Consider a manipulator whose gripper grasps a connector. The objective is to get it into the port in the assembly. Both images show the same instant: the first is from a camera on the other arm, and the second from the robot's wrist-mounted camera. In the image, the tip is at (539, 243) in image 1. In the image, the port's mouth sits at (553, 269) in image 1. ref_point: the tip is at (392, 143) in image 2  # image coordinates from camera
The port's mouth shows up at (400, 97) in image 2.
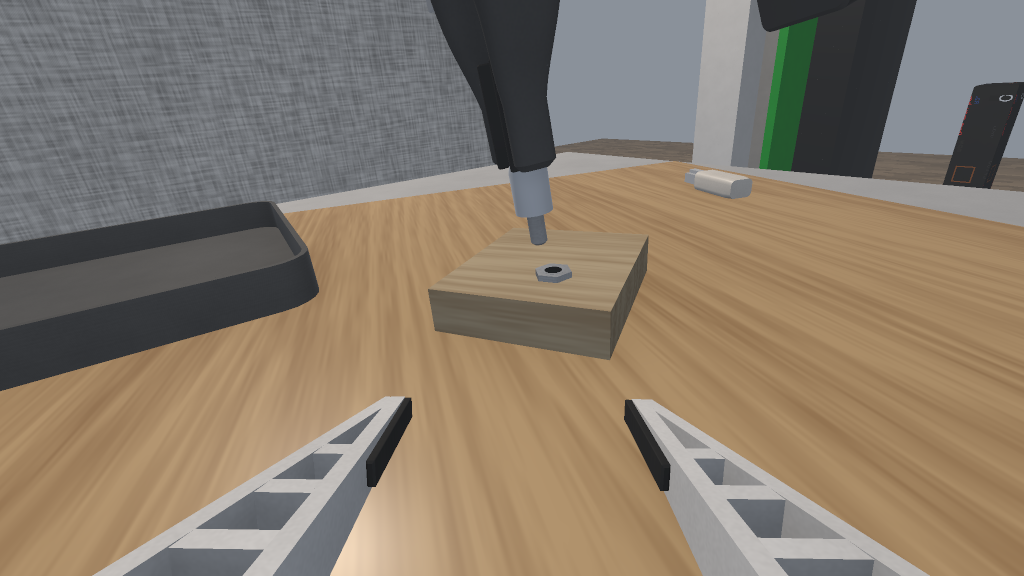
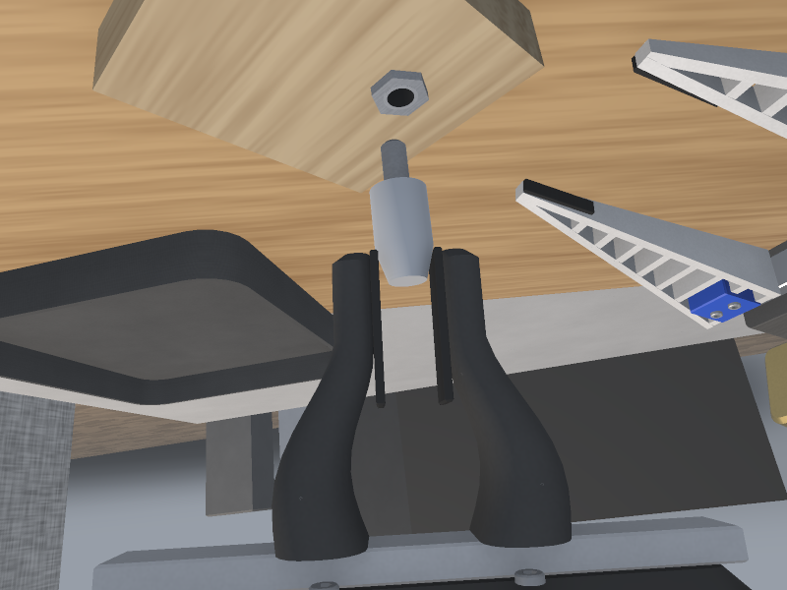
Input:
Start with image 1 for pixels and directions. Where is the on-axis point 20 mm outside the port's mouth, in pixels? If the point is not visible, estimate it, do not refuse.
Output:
(550, 211)
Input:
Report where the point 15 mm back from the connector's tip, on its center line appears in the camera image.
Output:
(532, 199)
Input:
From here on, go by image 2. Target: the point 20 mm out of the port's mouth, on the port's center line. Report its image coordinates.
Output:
(412, 176)
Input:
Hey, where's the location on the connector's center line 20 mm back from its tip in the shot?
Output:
(402, 230)
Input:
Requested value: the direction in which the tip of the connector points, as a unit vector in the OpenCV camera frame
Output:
[-0.10, -0.96, 0.25]
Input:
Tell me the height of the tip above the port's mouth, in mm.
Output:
9.3
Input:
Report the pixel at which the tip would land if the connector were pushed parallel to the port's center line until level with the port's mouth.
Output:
(388, 109)
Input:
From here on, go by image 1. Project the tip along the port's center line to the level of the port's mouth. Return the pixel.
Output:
(541, 269)
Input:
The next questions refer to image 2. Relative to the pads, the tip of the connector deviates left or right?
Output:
Left
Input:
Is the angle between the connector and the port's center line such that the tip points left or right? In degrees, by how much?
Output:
1° right
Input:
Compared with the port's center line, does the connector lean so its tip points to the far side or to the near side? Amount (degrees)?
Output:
6° to the near side
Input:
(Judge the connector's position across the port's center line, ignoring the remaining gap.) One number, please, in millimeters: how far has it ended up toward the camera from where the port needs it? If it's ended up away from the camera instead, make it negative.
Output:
-3.0 mm
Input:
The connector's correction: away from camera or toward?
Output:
Toward the camera.
